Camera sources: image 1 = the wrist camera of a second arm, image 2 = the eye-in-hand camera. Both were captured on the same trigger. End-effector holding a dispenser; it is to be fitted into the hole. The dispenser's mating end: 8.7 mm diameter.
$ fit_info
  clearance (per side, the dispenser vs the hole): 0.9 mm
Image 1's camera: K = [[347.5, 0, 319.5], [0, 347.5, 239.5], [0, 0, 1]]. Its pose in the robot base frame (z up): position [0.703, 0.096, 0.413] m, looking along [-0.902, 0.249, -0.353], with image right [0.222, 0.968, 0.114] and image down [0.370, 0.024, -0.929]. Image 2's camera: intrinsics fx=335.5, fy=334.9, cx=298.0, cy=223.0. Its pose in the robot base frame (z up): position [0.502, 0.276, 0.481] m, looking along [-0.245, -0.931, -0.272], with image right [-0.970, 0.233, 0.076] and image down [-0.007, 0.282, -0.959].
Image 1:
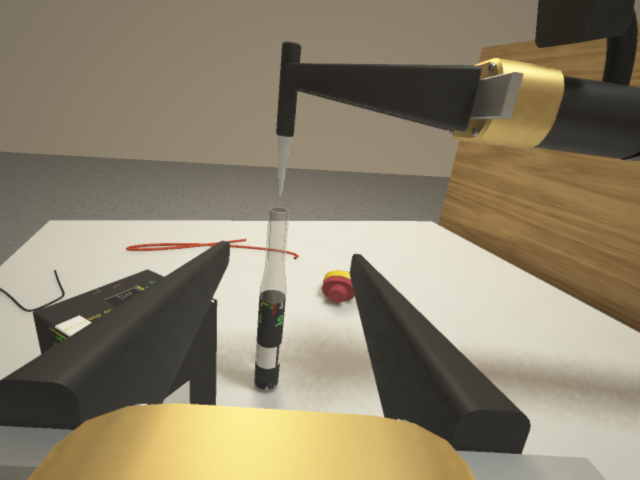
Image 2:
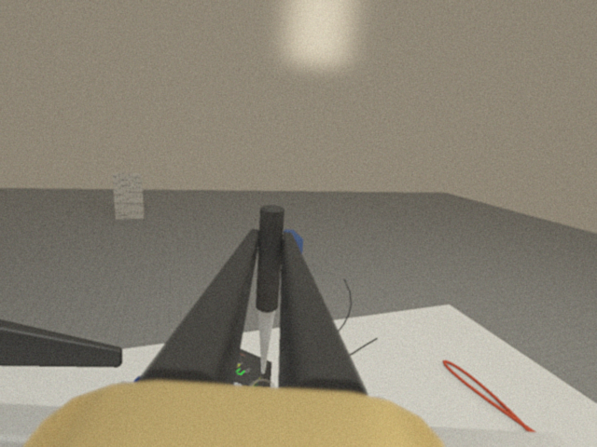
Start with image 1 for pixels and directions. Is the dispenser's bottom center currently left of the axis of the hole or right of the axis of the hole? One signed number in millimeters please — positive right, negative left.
0
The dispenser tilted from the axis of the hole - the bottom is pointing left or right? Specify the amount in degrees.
0°
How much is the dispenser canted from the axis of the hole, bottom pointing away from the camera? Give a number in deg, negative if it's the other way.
0
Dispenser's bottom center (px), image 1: (280, 195)
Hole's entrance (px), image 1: (279, 209)
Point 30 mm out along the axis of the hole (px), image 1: (282, 165)
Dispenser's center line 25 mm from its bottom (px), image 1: (283, 157)
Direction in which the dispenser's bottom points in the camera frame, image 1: [-0.11, 0.93, 0.35]
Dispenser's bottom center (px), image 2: (263, 372)
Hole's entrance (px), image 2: (262, 388)
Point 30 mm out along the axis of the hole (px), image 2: (264, 340)
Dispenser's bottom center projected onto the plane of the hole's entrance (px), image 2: (262, 388)
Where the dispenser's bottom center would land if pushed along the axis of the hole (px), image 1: (279, 209)
